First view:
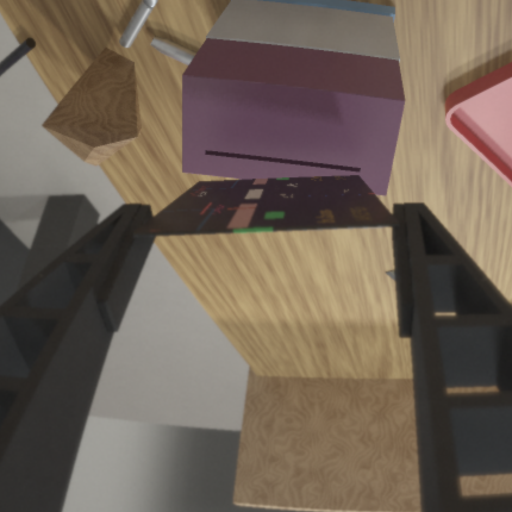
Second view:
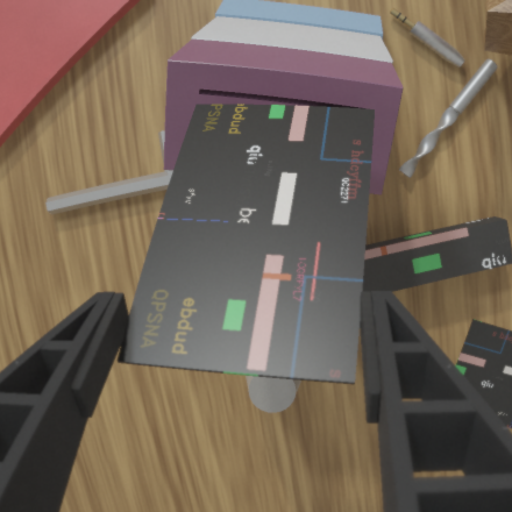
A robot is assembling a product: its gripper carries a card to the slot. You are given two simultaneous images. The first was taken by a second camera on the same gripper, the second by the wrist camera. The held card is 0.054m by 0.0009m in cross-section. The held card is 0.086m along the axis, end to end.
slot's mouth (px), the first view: (282, 160)
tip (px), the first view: (278, 179)
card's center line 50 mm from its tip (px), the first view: (272, 202)
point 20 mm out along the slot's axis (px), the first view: (275, 192)
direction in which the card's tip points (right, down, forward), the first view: [-0.09, -0.19, 0.98]
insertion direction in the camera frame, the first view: [0.00, -0.59, 0.81]
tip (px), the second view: (283, 105)
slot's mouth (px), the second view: (285, 100)
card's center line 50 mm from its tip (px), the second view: (255, 239)
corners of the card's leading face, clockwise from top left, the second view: (200, 103), (370, 108), (370, 110), (201, 105)
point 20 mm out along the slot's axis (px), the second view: (280, 119)
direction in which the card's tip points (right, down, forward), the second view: [0.09, -0.87, 0.48]
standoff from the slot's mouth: 10 mm
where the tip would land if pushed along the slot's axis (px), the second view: (286, 96)
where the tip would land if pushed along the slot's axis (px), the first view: (281, 163)
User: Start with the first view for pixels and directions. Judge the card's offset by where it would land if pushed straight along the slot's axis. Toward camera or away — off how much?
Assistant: 1 mm away from the camera.
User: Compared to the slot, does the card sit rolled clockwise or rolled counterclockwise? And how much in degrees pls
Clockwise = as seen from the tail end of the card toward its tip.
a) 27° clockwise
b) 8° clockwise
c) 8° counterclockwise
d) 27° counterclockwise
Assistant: c
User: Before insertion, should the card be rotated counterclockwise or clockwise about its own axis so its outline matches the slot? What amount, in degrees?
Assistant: clockwise, 8°
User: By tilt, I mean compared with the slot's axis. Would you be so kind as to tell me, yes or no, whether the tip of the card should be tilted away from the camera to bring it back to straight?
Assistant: No
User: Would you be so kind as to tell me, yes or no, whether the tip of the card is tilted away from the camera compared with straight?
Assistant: Yes
